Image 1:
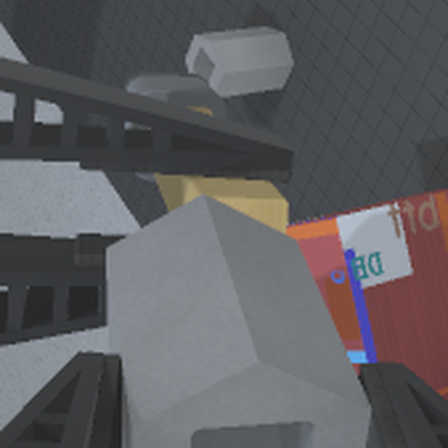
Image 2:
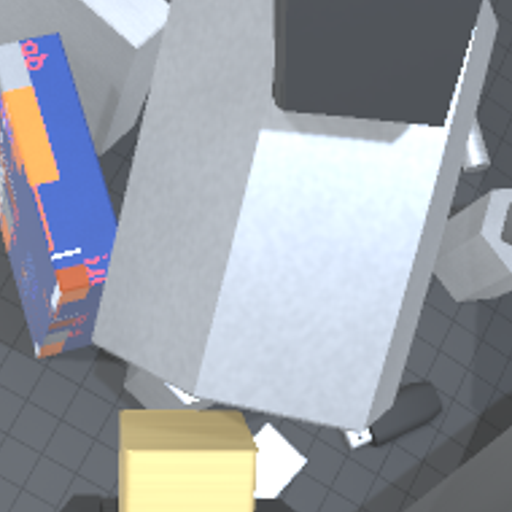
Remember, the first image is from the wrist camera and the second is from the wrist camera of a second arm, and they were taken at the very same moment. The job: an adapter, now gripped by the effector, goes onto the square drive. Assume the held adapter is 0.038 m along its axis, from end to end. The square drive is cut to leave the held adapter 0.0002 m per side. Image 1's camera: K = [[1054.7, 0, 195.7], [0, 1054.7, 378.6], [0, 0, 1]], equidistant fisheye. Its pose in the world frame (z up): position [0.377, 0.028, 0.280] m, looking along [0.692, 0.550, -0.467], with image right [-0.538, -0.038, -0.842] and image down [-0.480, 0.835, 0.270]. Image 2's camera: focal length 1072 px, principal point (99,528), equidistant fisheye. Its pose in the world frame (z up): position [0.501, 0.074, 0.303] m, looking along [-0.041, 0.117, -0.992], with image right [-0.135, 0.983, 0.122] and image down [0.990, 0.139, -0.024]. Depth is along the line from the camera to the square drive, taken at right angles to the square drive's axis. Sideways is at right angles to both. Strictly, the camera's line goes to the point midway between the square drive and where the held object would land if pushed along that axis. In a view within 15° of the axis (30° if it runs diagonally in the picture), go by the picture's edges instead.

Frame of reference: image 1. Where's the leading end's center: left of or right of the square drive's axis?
Left

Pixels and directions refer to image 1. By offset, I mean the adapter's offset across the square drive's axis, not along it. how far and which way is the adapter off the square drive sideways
8.1 mm left

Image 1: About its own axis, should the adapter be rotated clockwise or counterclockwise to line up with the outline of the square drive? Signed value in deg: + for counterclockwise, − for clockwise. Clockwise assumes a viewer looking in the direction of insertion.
-3

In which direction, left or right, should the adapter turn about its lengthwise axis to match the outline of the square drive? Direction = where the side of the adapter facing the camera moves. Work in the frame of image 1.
Right

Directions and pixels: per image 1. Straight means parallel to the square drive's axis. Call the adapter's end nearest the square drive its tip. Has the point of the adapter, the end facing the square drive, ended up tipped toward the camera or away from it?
Toward the camera

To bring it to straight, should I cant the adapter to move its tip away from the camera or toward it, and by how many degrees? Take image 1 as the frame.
Tip away from the camera, 11°

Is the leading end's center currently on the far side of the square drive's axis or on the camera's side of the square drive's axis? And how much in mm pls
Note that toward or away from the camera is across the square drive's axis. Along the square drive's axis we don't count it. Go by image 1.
Far side, 1.0 mm
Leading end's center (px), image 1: (200,289)
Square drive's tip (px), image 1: (241,241)
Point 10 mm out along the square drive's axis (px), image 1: (254,262)
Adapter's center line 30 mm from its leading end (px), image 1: (238,427)
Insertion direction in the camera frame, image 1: [-0.13, -0.41, 0.91]
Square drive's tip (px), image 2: (186,429)
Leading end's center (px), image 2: (247,376)
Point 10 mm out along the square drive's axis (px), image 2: (190,331)
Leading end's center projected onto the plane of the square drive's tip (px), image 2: (242,452)
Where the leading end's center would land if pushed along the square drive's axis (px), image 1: (193,272)

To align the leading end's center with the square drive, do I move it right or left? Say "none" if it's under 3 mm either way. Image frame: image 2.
Left

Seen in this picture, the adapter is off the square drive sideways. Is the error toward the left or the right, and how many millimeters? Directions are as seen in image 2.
Toward the right, 5.5 mm
